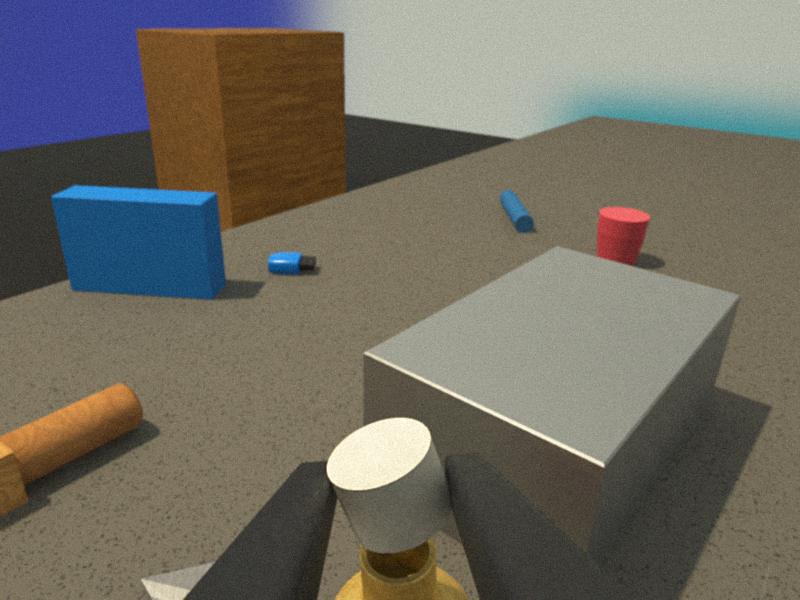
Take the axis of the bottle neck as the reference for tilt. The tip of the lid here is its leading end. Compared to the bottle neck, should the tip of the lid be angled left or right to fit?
Left.
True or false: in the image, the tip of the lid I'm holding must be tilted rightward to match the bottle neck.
False
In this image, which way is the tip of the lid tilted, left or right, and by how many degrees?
Right, 16 degrees
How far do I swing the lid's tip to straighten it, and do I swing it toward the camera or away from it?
8°, away from the camera
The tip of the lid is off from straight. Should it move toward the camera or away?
away
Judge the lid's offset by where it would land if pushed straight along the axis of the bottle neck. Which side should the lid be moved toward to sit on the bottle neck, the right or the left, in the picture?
left
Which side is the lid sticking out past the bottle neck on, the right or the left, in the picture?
right
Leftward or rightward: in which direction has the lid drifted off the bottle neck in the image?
Rightward
